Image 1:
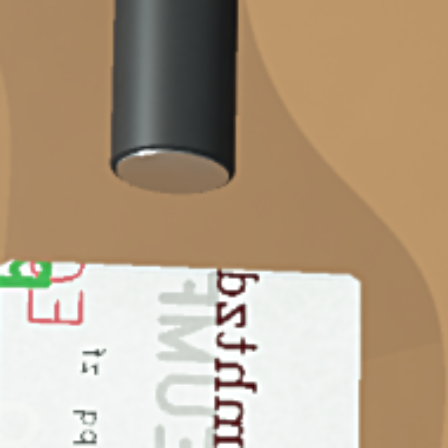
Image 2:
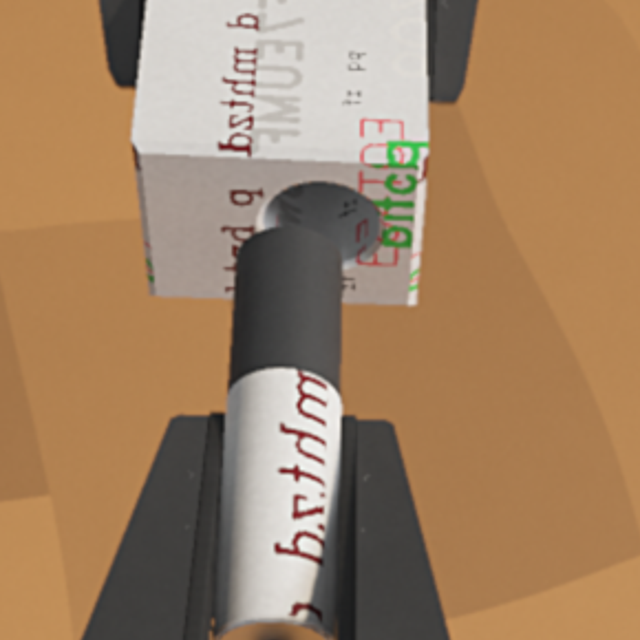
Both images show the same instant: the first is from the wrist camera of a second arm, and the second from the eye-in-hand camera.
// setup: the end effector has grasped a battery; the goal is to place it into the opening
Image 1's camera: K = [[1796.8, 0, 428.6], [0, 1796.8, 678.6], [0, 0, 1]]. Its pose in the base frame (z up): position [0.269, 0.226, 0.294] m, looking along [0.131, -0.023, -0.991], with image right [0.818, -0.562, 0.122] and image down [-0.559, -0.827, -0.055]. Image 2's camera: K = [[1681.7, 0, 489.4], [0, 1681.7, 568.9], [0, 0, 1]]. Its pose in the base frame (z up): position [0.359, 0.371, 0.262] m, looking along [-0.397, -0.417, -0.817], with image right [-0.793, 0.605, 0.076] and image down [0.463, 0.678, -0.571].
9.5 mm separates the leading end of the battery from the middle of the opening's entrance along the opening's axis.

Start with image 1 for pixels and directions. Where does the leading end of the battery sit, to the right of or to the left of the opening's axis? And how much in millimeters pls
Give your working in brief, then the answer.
Tip at [172, 173], opening at [137, 300]
Gap along the axis ≈ 9.5 mm
Pushed straight in, it lands at [170, 283]
Its miss has a component of 32.4 px to the right
Scale that way ≈ 11.86 px/mm
Offset = 32.4 / 11.86 = 2.7 mm
Answer: 2.7 mm right

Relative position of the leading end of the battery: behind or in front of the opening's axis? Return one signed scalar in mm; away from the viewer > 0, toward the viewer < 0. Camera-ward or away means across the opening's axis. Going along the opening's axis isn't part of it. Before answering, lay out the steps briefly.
Image 1: tip at [172, 173], opening at [137, 300]
Image 2: tip at [289, 260], opening at [321, 228]
Let g be the gap along the axis, d the offset away from image 1's camera, and s the offset to the right in image 1
s ≈ 2.7 mm
In image 1 it looks 10.7 mm out along the axis: 0.96 g - 0.29 d = 10.7
In image 2 it looks 3.3 mm out along the axis: 0.72 g + 0.69 d + 0.04 s = 3.3
Solving: g = 9.5 mm, d = -5.3 mm
Answer: -5.3
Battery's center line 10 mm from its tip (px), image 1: [175, 60]
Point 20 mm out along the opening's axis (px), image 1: [142, 78]
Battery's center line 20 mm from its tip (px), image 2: [283, 423]
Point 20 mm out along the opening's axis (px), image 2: [317, 378]
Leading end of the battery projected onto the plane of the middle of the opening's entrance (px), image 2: [292, 190]
